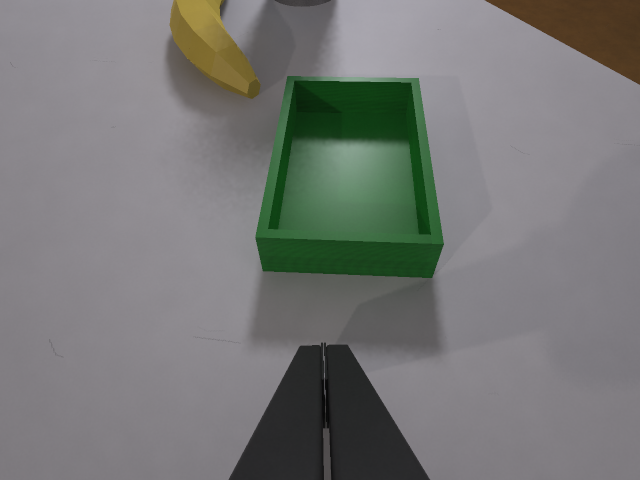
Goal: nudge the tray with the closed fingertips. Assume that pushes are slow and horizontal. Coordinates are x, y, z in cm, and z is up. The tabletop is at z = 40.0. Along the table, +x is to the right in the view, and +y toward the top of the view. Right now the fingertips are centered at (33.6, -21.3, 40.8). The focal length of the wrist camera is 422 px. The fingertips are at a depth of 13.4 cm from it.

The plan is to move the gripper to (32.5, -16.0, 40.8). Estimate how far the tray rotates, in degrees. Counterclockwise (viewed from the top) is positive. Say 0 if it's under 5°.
-8

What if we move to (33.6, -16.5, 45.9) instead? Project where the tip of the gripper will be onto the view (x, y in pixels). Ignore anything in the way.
(321, 138)

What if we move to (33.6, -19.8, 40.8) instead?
(323, 321)
